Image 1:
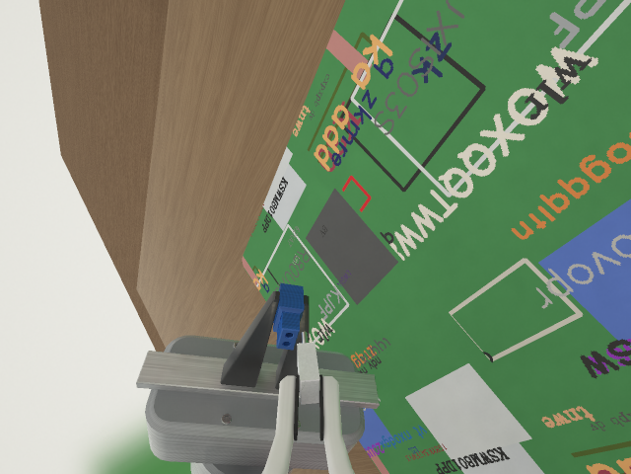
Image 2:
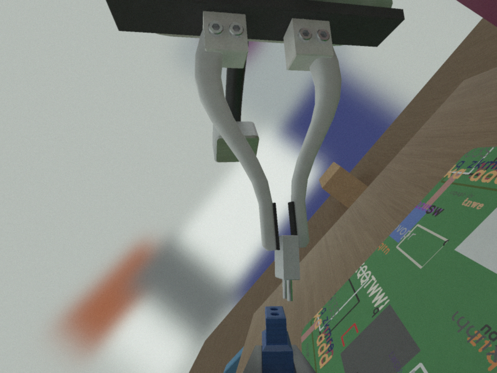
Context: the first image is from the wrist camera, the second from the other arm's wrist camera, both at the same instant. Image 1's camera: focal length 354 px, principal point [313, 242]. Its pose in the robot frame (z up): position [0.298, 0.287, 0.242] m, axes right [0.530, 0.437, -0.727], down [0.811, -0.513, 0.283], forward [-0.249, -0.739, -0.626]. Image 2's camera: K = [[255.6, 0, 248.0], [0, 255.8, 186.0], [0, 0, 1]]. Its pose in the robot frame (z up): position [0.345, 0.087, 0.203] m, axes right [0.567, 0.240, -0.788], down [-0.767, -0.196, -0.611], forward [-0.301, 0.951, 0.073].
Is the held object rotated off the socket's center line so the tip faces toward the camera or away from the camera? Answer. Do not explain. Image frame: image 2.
toward

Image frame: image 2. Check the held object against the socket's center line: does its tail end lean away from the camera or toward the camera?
away

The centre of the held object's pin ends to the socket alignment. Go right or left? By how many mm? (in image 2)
left, 4.8 mm

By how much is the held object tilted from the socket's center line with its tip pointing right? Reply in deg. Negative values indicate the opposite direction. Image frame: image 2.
-1

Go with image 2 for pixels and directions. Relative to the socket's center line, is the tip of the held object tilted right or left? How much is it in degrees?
left, 1 degree

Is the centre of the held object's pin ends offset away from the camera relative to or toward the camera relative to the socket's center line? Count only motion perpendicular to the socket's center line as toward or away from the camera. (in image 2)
away

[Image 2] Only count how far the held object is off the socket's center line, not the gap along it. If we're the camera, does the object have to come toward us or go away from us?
toward us

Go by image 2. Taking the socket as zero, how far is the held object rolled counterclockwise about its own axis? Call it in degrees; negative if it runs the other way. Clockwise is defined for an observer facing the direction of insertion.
13
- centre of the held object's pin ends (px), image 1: [304, 338]
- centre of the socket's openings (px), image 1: [287, 340]
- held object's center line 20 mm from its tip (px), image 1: [309, 384]
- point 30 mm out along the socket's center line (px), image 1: [286, 418]
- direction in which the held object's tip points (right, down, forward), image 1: [-0.10, -0.50, 0.86]
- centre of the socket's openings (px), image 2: [274, 311]
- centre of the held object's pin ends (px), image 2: [287, 299]
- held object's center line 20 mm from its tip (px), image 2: [285, 243]
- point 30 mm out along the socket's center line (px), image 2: [271, 224]
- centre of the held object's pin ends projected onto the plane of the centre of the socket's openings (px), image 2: [288, 306]
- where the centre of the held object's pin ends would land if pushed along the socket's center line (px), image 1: [304, 333]

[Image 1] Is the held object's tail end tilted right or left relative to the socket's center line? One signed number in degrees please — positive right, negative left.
3

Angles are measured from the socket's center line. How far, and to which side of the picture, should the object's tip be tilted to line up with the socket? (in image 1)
3° to the right
